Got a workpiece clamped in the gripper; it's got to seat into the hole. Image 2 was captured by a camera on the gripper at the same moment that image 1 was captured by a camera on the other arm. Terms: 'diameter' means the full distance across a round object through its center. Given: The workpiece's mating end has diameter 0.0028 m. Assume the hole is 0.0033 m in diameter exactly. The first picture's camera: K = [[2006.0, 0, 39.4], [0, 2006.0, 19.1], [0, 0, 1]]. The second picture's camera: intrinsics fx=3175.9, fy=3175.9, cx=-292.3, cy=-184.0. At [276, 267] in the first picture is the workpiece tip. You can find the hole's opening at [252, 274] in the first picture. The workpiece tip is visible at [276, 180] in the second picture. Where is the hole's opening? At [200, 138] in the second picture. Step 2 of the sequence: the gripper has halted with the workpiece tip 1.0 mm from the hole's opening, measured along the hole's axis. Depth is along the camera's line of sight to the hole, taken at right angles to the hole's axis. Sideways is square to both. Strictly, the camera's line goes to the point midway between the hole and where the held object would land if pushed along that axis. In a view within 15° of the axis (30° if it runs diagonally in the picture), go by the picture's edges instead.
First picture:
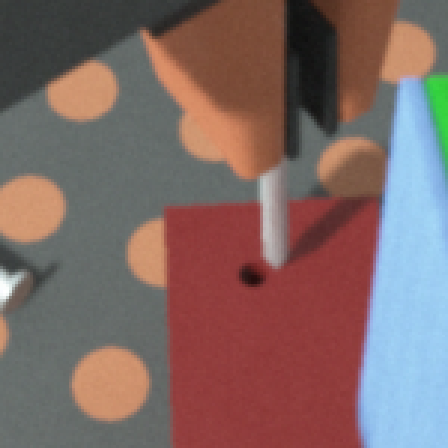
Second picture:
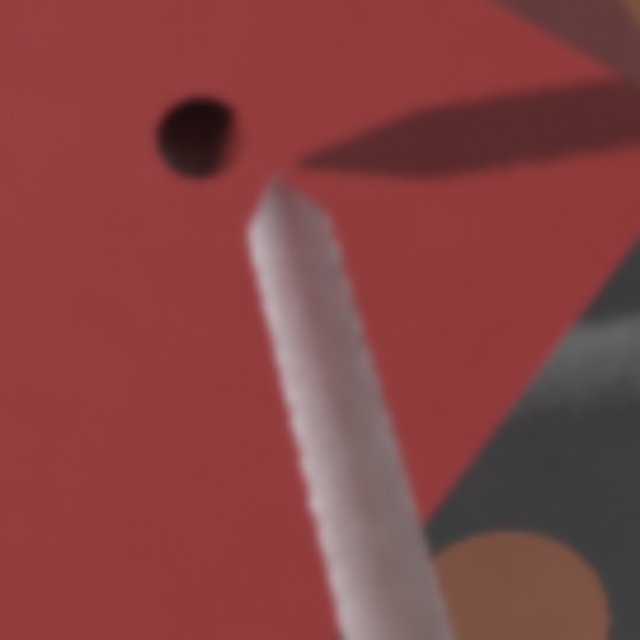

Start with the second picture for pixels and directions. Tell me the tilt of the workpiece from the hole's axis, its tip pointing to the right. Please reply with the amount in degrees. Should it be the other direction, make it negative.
2

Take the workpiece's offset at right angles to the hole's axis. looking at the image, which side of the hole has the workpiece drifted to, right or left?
right

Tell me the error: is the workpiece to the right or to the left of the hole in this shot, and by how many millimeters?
To the right, 2.1 millimeters

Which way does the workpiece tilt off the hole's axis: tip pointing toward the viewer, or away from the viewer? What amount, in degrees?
Toward, 2°

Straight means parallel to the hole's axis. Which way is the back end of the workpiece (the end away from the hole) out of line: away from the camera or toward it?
Away from the camera

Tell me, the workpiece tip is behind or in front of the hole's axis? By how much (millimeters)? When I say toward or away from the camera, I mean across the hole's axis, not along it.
Behind, 2.0 mm

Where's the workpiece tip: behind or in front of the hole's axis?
Behind
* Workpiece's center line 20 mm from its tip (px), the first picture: [274, 194]
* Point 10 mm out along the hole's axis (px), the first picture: [250, 235]
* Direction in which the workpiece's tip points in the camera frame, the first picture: [0.11, 0.50, 0.86]
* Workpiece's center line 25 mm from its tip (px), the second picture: [382, 577]
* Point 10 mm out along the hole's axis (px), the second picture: [238, 258]
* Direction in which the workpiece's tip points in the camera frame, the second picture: [0.05, -0.34, 0.94]
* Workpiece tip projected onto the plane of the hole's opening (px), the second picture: [272, 169]
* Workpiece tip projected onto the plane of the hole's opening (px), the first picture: [276, 270]

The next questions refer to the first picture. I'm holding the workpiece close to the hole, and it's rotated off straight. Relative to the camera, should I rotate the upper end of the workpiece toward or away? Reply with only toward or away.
away

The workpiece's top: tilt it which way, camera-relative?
Away from the camera.

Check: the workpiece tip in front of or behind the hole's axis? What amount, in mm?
Behind, 0.4 mm
